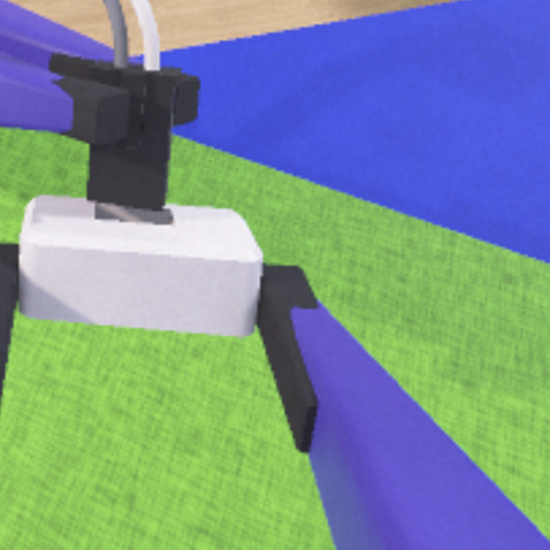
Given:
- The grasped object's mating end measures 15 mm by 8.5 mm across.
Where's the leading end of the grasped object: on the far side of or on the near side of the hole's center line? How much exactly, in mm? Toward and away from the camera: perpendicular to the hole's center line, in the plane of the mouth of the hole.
Far side, 1.4 mm
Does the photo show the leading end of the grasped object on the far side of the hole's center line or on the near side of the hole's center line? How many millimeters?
Far side, 1.4 mm
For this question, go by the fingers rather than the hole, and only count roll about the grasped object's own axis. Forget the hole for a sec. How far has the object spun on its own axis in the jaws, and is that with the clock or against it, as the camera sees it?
30.5 degrees against the clock
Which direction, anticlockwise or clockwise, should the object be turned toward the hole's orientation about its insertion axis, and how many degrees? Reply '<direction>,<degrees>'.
anticlockwise,10.7
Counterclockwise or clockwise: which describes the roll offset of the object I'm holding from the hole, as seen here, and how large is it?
Clockwise, 10.7°.
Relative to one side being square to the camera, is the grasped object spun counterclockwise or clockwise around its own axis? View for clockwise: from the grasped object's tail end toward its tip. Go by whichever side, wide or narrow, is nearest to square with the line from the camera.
Clockwise
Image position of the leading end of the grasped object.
[127, 199]
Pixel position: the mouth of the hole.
[134, 214]
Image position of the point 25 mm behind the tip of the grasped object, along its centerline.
[136, 76]
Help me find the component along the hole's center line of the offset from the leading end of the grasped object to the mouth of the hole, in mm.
2.3 mm
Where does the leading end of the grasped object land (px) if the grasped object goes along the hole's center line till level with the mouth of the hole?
[126, 210]
